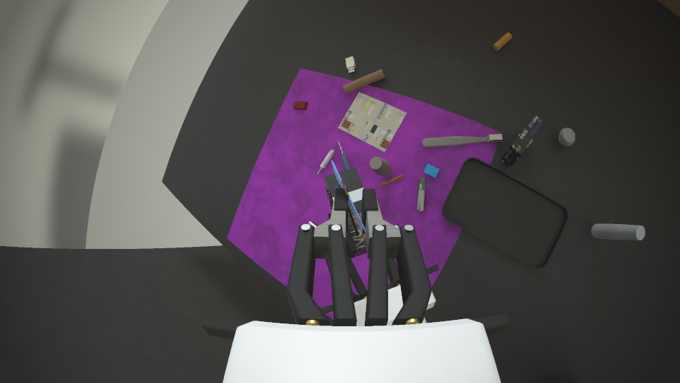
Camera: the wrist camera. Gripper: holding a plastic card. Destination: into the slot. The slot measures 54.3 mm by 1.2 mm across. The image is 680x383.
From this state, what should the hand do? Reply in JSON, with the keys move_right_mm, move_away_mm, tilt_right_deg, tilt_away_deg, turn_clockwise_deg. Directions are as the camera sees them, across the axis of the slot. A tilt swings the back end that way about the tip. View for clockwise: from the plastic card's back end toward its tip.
{"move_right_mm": 0.0, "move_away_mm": -0.1, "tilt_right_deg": -1, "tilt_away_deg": 17, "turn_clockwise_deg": 6}
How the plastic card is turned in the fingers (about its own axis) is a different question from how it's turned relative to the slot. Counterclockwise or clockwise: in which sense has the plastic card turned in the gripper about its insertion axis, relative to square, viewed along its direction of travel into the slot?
Counterclockwise
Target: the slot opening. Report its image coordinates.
(348, 208)
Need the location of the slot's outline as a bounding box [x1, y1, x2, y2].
[338, 184, 358, 234]
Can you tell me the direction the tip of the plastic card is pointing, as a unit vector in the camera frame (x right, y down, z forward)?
[0.01, 0.04, 1.00]
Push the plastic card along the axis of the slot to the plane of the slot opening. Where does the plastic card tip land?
(348, 208)
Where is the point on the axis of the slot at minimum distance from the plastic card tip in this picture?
(349, 203)
